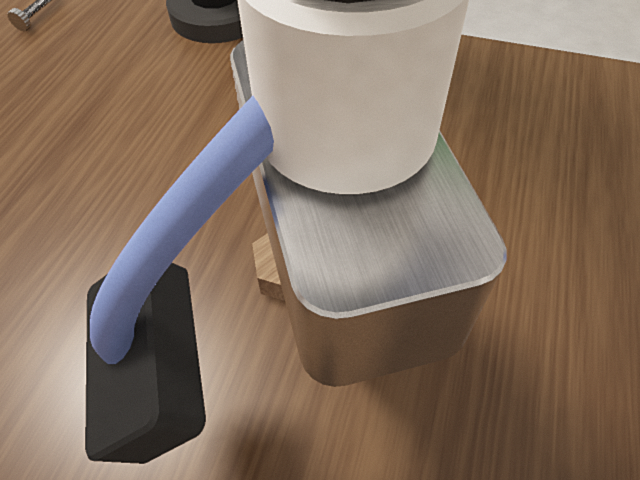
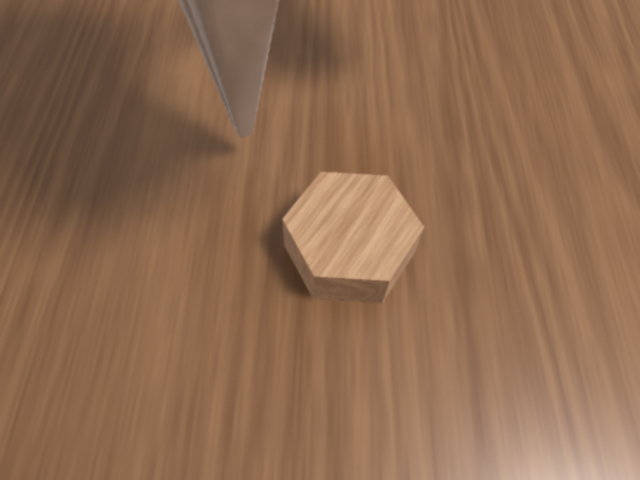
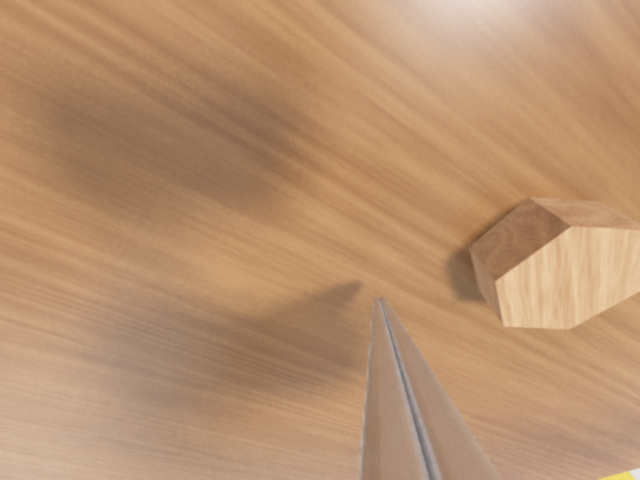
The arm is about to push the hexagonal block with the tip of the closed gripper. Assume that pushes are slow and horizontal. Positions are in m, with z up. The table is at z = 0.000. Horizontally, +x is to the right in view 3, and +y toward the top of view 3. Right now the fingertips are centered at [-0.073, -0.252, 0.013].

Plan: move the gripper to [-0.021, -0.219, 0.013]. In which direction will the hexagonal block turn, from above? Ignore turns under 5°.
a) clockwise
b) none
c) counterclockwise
a

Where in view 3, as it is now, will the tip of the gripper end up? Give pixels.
[567, 223]

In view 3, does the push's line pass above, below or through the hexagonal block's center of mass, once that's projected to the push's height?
Above it

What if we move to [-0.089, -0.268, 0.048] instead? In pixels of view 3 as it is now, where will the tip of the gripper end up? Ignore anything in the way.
[336, 428]

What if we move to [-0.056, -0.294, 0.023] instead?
[411, 386]
